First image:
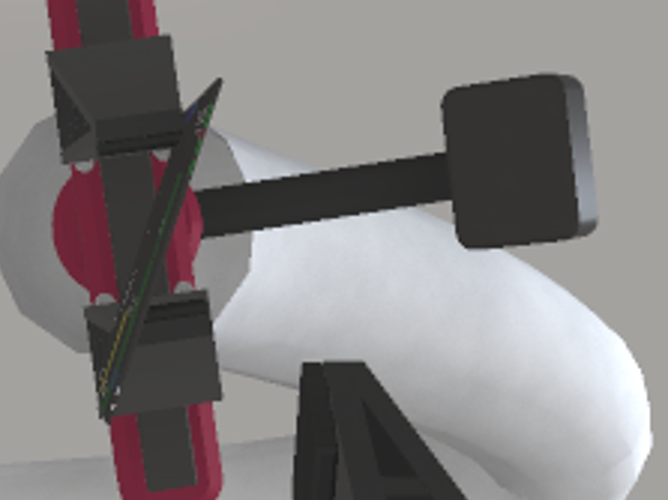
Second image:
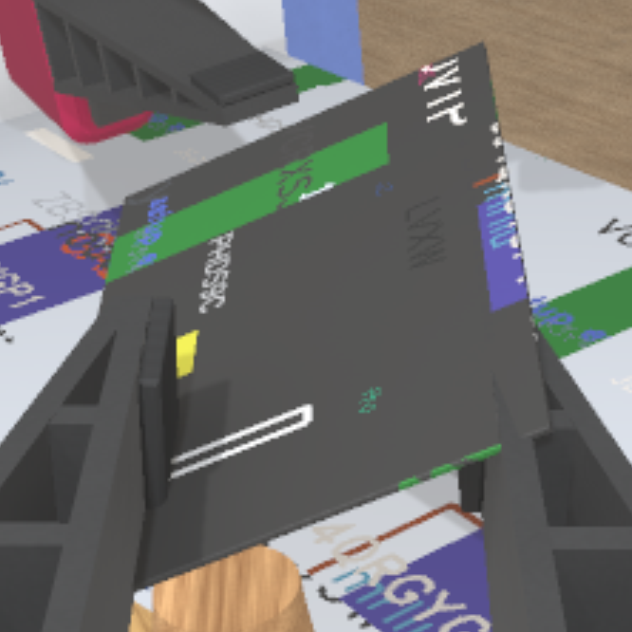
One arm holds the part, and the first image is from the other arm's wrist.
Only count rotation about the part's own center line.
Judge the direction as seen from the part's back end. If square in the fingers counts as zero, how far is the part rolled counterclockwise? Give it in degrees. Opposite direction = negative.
+26
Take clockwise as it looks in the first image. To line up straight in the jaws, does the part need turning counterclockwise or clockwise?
Counterclockwise
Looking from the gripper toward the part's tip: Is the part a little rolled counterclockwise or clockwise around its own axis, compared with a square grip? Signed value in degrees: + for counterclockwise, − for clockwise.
+26
